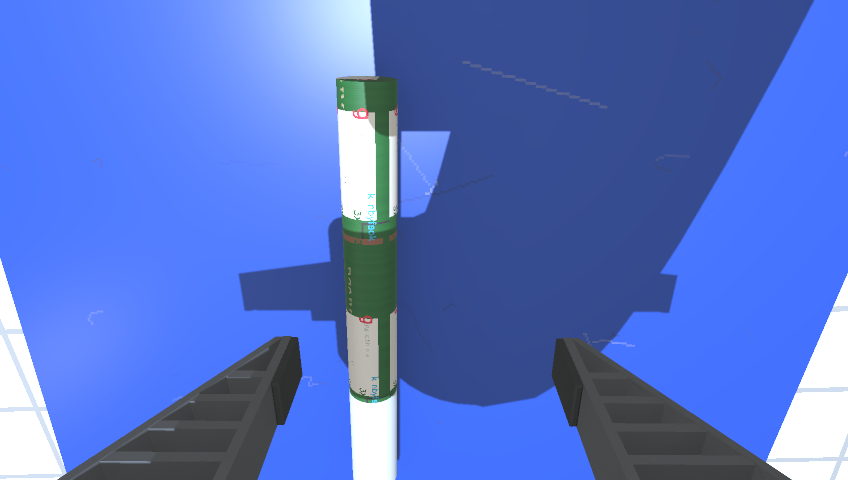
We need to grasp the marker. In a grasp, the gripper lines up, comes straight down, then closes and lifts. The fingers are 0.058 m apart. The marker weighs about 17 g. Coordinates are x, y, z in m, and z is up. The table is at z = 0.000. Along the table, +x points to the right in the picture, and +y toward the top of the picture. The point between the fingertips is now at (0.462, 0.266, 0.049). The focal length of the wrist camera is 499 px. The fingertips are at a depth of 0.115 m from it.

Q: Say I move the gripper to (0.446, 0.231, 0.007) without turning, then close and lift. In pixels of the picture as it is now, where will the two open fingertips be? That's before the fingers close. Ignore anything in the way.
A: (292, 367) and (465, 368)

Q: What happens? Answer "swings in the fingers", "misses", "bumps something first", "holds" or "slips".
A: holds

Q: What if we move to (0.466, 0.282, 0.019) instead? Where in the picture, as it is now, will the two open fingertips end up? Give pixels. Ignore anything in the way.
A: (337, 240) and (550, 241)

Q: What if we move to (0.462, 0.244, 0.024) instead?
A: (328, 366) and (525, 367)
